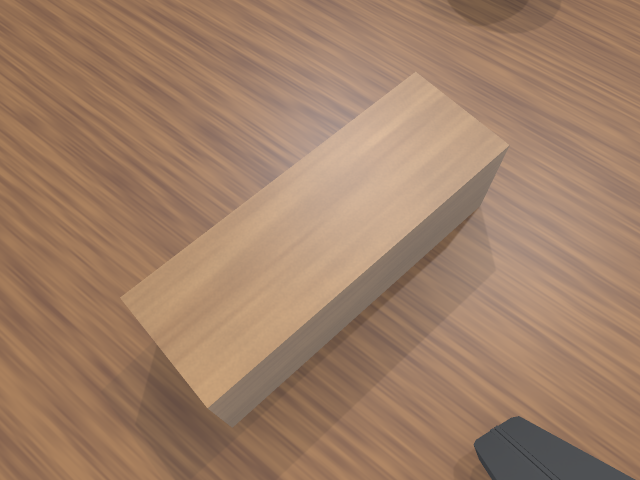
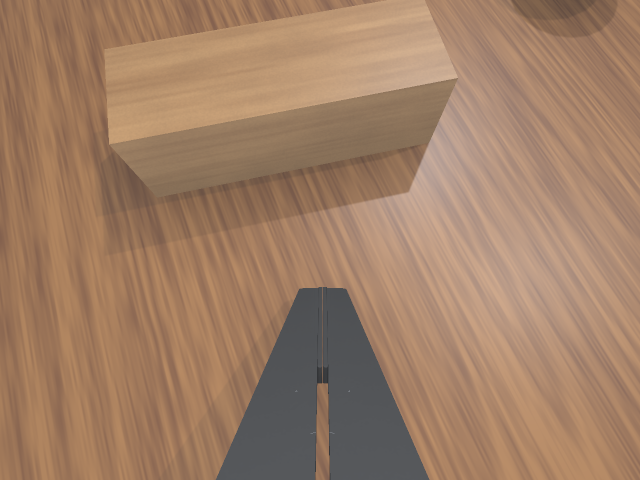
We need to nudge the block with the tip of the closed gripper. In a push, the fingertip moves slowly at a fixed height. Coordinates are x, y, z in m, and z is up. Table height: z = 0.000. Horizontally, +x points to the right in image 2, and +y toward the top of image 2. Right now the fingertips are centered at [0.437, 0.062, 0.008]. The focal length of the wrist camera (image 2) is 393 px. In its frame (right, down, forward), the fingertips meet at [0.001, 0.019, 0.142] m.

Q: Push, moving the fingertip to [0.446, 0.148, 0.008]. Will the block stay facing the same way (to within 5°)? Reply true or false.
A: false

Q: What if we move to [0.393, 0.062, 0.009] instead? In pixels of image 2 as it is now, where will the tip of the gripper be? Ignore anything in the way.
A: [200, 293]

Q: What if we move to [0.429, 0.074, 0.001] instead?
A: [302, 267]
